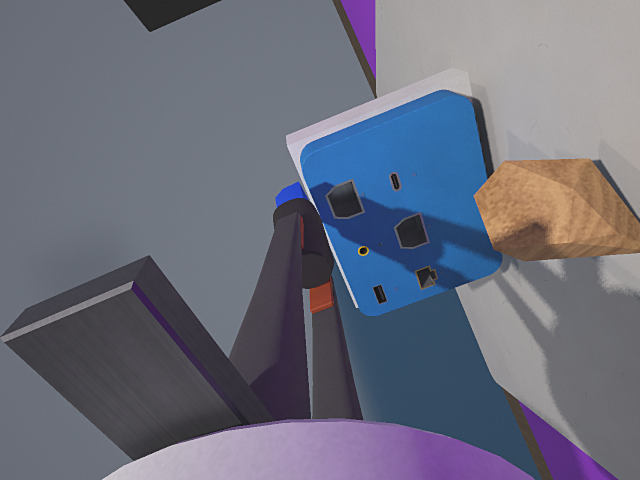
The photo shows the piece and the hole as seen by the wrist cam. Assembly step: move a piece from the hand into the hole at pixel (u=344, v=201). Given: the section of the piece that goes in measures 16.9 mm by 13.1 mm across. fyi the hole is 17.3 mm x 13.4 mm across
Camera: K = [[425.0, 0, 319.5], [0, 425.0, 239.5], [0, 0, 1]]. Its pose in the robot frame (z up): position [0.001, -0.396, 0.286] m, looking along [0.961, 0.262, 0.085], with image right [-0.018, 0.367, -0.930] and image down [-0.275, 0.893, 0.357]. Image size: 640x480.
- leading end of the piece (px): [293, 201]
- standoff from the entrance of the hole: 11 mm
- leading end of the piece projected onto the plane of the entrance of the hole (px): [292, 192]
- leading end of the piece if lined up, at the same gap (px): [347, 210]

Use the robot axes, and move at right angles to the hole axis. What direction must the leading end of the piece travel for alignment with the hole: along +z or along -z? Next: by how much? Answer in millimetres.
-z, 22 mm

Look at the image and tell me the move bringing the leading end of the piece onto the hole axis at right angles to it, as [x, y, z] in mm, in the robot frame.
[3.1, 14.1, -21.7]

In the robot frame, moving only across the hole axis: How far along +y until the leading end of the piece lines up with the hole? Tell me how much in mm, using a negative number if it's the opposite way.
14

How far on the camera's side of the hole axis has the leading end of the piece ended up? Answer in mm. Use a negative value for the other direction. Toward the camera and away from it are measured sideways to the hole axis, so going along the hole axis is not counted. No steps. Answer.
11

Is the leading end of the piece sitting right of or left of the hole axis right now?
left

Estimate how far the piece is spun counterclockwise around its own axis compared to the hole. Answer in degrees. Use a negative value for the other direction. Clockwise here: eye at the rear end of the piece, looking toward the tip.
3

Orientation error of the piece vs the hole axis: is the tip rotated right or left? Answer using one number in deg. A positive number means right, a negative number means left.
-2

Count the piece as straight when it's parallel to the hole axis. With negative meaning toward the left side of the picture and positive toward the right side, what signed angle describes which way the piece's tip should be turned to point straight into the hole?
+2°

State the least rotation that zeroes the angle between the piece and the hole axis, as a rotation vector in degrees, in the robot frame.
[0, 1, 10]

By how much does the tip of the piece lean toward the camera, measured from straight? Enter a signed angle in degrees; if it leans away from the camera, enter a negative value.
10°

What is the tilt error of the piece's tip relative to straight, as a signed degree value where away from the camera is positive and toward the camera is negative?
-10°
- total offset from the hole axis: 26 mm
